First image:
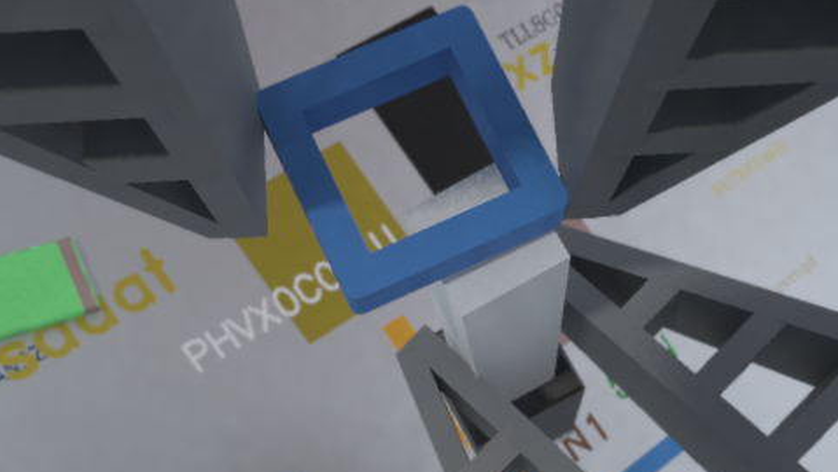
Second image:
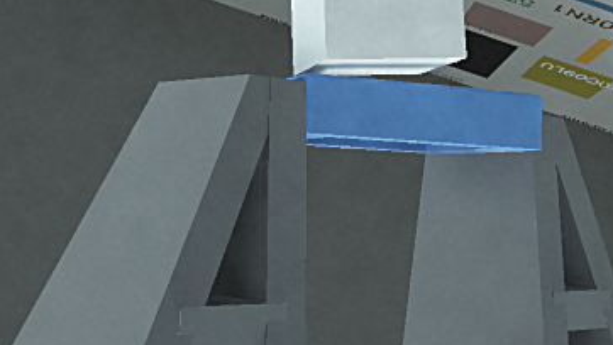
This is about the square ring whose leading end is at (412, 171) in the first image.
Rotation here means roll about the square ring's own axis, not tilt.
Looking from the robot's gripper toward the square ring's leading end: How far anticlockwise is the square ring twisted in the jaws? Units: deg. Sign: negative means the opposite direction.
22
